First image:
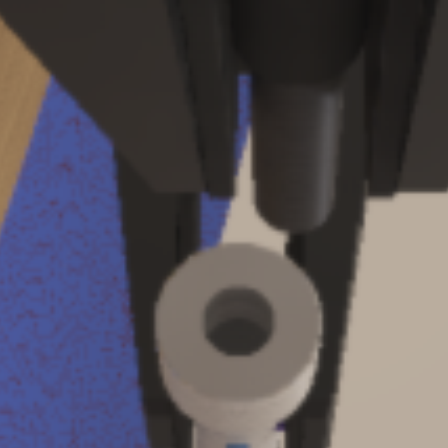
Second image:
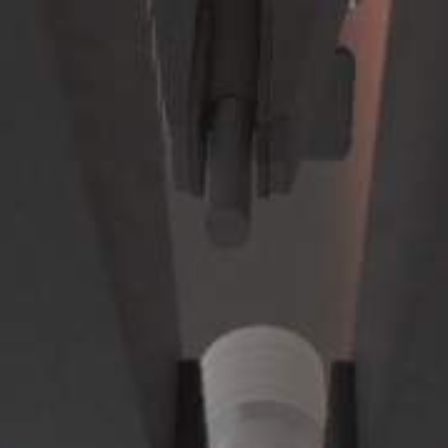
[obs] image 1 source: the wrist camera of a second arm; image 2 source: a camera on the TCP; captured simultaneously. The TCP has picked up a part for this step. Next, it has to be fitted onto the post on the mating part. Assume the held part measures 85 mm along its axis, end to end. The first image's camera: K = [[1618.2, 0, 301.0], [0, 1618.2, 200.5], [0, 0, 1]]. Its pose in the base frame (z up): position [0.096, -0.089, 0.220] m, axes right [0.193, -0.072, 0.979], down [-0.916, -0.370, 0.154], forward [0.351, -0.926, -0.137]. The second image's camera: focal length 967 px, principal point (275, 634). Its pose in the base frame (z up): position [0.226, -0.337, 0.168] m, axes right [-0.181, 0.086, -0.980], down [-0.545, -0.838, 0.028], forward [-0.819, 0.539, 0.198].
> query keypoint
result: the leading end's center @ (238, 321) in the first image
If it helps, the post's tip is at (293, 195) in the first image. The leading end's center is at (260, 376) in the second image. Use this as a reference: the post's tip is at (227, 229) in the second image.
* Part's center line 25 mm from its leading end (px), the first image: (238, 382)
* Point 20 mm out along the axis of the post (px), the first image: (291, 272)
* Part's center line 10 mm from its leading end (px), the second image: (262, 429)
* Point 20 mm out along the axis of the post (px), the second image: (223, 318)
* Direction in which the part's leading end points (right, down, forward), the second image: [-0.03, -0.83, 0.56]
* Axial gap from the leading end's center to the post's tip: 28.7 mm
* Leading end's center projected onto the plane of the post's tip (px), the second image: (262, 243)
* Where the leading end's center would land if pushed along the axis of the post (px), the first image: (230, 220)

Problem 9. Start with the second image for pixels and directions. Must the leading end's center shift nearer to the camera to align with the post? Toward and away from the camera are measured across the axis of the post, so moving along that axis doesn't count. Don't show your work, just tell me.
Yes

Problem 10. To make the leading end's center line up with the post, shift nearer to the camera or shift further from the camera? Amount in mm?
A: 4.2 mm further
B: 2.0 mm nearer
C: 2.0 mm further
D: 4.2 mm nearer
B
